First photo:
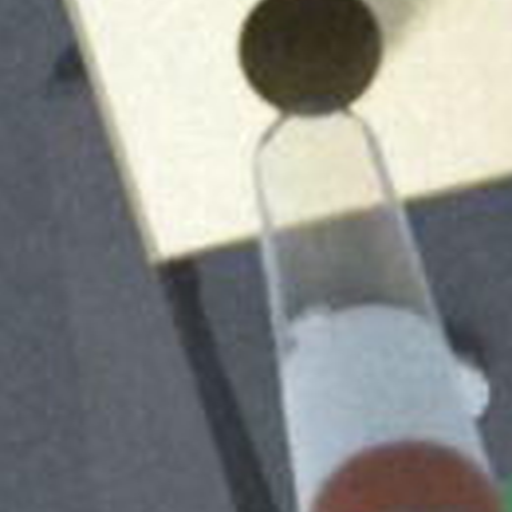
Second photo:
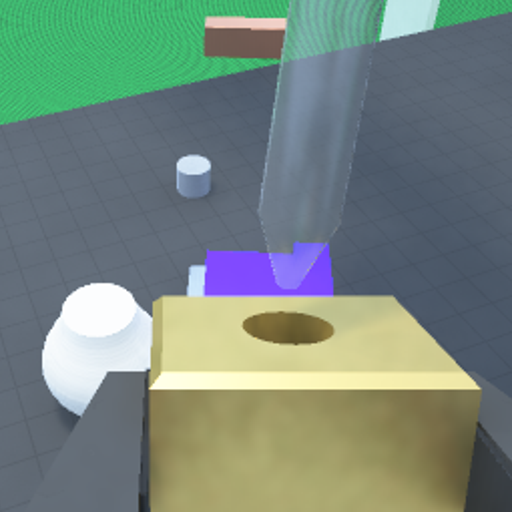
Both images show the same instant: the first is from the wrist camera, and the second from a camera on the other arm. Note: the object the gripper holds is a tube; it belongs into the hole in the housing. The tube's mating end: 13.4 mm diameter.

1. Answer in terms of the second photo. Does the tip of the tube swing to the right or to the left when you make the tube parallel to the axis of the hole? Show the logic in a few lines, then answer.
Tip at [287, 285]
30 mm back along its center line: [317, 106]
If it were straight, that would be at [297, 104]
The difference has a component of 20.7 px to the right
At about 6.53 px/mm, that's 20.7 / 6.53 = 3.2 mm
Its back end leans asin(3.2 / 30) = 6° that way, so its tip points to the left
So: Right
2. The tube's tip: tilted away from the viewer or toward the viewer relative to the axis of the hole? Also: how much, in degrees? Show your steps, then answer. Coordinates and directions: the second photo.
If it were straight, the tube would be seen about 72° from end-on
It's seen about 70° from end-on
Its back end leans 72 - 70 = 2° toward the viewer, so its tip points away from the viewer
So: 2° away
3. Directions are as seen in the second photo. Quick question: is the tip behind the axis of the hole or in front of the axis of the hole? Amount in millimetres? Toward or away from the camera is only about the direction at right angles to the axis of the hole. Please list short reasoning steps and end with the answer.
The second photo: tip at [287, 285], hole at [287, 327]
The first photo: tip at [306, 117], hole at [309, 50]
Let g be the gap along the axis, d the offset away from the second photo's camera, and s the offset to the right in the second photo
s ≈ -0.5 mm
In the second photo it looks 7.0 mm out along the axis: 0.93 g + 0.36 d = 7.0
In the first photo it looks 7.1 mm out along the axis: 0.33 g - 0.94 d - 0.12 s = 7.1
Solving: g = 9.2 mm, d = -4.3 mm
So: 4.3 mm in front
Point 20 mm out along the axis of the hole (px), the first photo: [306, 117]
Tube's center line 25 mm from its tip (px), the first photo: [331, 222]
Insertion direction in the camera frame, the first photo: [-0.01, -0.32, 0.95]
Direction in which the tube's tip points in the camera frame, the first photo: [-0.12, -0.34, 0.93]
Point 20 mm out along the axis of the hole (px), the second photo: [294, 217]
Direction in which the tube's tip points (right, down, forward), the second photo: [-0.10, 0.93, 0.35]
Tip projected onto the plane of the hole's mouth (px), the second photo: [284, 335]
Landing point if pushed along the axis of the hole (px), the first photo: [307, 87]
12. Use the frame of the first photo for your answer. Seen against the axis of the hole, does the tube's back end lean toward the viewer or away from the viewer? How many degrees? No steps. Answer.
1° away
